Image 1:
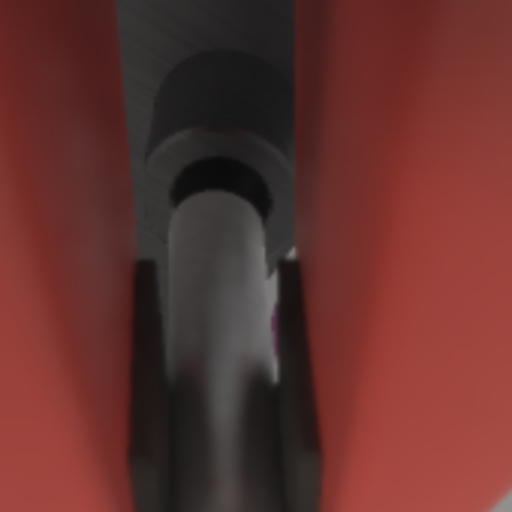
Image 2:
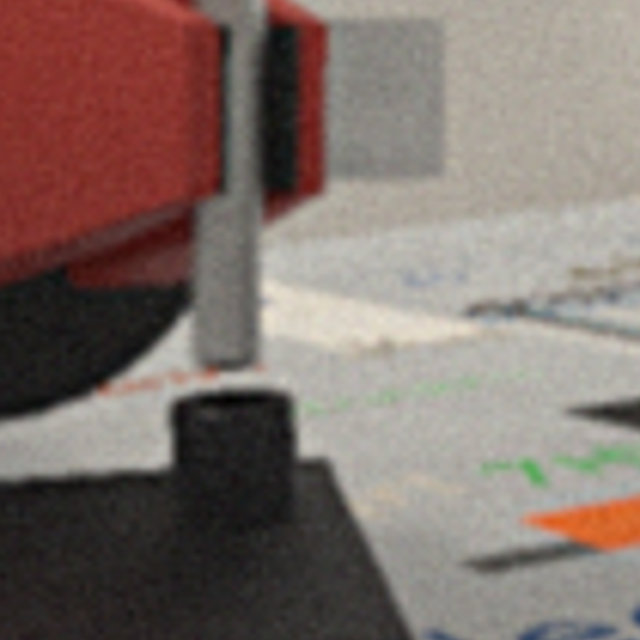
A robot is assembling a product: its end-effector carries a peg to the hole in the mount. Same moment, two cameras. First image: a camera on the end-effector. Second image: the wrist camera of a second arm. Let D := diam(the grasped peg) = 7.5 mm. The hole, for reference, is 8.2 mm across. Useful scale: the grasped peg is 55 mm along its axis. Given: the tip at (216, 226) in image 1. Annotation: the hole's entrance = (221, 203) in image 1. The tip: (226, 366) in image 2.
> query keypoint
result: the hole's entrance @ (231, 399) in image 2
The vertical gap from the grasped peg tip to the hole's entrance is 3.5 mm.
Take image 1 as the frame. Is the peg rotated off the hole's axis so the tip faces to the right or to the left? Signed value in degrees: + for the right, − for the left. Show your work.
Tip at (216, 226)
30 mm back along its center line: (228, 507)
If it were straight, that would be at (185, 508)
The difference has a component of 42.4 px to the right
At about 15.97 px/mm, that's 42.4 / 15.97 = 2.7 mm
Its back end leans asin(2.7 / 30) = 5° that way, so its tip points to the left
Answer: -5

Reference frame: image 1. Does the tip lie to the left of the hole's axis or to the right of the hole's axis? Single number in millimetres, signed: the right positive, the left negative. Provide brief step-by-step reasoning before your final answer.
Tip at (216, 226), hole at (221, 203)
Gap along the axis ≈ 3.5 mm
Pushed straight in, it lands at (218, 201)
Its miss has a component of 2.7 px to the left
Scale that way ≈ 12.24 px/mm
Offset = 2.7 / 12.24 = 0.2 mm
Answer: -0.2

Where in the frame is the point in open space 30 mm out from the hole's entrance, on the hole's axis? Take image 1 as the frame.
(193, 470)

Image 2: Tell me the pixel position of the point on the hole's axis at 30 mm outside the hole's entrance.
(212, 116)

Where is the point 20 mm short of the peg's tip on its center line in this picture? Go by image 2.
(227, 178)

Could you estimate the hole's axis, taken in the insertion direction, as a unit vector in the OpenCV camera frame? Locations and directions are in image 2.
[0.08, 0.99, 0.11]

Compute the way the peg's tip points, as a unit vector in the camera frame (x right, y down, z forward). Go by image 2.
[0.00, 1.00, 0.07]

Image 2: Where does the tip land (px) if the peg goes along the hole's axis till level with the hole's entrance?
(228, 399)

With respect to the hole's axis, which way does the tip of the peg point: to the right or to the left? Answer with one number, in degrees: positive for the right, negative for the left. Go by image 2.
-4

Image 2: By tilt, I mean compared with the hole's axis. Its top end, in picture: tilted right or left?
right
